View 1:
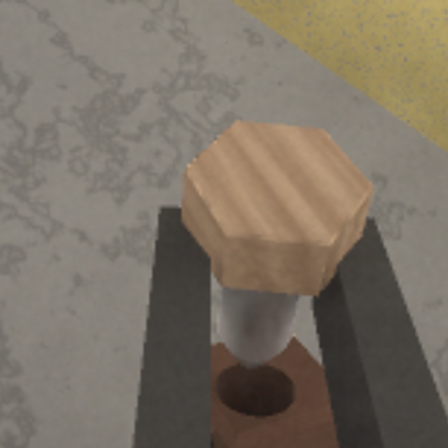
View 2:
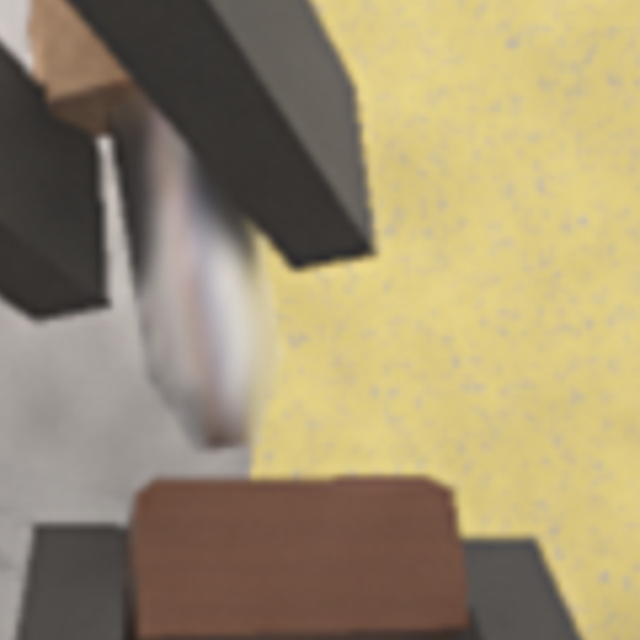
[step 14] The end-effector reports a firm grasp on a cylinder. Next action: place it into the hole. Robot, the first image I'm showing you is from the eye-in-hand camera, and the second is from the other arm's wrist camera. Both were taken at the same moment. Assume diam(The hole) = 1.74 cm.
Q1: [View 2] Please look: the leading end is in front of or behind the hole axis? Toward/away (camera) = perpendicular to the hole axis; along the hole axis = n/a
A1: behind
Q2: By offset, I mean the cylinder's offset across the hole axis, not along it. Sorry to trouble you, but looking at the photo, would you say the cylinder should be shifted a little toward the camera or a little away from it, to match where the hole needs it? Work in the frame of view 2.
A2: toward
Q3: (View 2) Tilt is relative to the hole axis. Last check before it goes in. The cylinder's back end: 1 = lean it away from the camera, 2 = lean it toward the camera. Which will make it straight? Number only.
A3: 1
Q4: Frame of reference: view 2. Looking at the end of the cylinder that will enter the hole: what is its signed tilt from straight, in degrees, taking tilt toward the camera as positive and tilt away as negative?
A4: -20°
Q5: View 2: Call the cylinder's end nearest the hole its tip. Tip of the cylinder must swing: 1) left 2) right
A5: 1
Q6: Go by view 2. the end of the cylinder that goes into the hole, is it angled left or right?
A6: right
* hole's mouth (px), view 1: (255, 388)
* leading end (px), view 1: (250, 352)
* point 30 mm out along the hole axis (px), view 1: (266, 264)
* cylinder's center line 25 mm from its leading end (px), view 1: (262, 278)
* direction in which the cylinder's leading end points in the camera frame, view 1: [-0.06, 0.78, 0.63]
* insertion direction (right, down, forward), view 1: [-0.06, 0.95, 0.32]
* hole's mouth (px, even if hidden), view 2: (240, 507)
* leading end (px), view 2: (227, 447)
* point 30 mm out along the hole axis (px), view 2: (223, 256)
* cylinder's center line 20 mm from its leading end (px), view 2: (198, 269)
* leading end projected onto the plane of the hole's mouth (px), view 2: (231, 514)
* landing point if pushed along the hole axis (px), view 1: (247, 382)
